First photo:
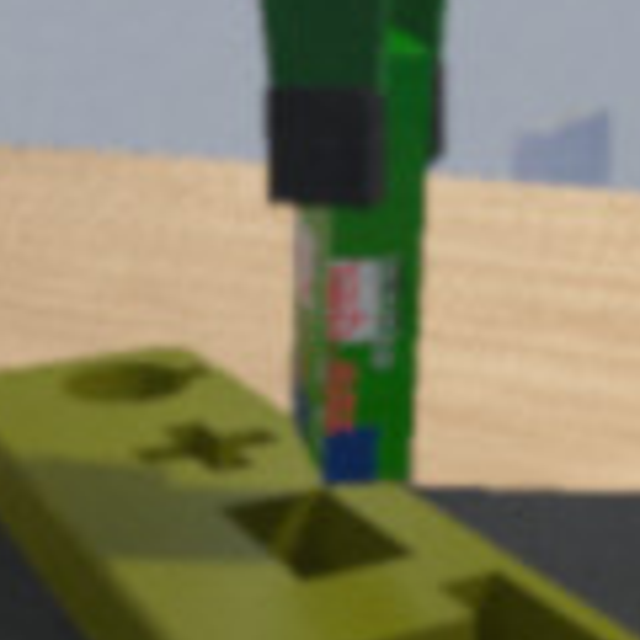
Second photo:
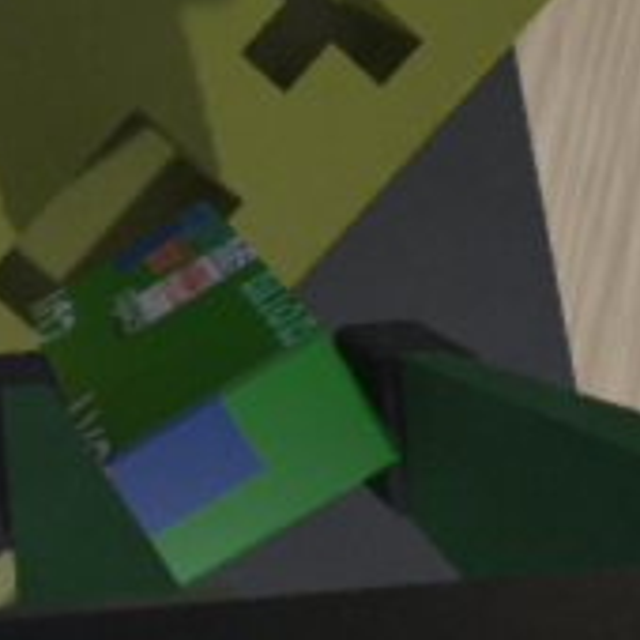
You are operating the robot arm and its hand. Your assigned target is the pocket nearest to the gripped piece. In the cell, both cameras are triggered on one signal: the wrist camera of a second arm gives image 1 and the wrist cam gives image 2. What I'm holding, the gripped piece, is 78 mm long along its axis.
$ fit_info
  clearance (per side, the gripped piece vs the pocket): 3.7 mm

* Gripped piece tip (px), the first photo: [348, 449]
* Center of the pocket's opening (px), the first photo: [313, 530]
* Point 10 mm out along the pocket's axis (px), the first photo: [312, 483]
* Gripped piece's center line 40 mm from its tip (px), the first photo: [355, 247]
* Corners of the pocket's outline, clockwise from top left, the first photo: [216, 507], [322, 486], [418, 555], [302, 582]
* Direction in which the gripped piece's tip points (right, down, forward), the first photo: [-0.01, 0.95, 0.30]
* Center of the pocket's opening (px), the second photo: [111, 242]
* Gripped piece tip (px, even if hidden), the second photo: [146, 296]
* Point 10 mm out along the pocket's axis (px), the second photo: [121, 251]
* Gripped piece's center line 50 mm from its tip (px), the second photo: [194, 392]
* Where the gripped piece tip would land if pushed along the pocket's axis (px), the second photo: [129, 279]
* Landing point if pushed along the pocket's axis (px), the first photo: [348, 529]

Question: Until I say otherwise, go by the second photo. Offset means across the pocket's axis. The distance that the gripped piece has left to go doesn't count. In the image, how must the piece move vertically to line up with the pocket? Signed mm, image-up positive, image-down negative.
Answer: +6 mm

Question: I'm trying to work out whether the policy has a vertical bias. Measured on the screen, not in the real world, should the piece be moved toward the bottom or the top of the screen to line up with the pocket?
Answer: Top

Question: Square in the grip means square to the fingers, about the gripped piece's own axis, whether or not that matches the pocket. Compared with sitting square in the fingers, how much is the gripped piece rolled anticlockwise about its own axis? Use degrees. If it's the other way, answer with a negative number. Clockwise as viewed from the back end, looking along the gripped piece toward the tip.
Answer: +28.7

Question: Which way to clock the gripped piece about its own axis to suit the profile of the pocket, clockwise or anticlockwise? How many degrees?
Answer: Anticlockwise, 15.6 degrees

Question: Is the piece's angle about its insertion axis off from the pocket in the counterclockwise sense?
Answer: No.

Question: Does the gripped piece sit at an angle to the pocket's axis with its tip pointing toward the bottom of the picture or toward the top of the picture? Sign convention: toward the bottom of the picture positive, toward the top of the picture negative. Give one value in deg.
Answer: -3.6

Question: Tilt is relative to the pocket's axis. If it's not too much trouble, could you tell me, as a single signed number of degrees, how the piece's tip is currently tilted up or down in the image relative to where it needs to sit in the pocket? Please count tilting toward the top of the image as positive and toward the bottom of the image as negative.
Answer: +3.6°
